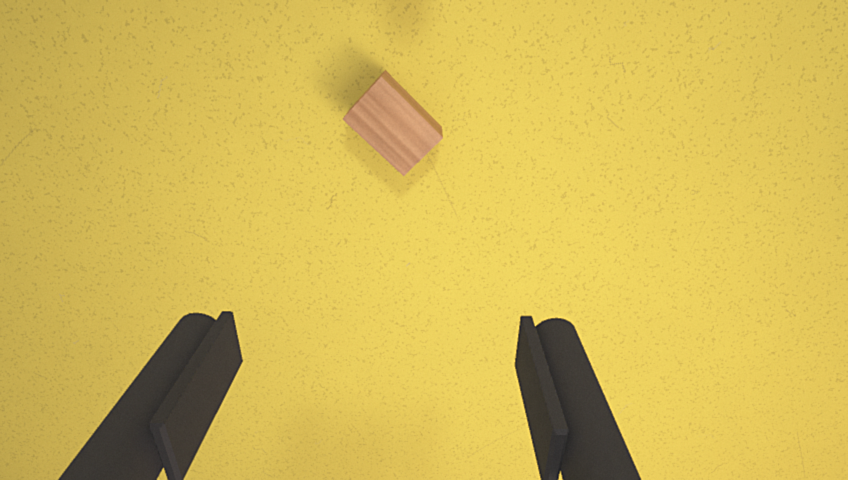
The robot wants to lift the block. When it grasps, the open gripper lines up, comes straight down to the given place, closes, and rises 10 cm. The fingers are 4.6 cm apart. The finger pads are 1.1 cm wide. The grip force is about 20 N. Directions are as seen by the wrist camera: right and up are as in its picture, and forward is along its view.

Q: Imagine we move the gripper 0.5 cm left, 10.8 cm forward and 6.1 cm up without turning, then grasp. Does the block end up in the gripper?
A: Yes.
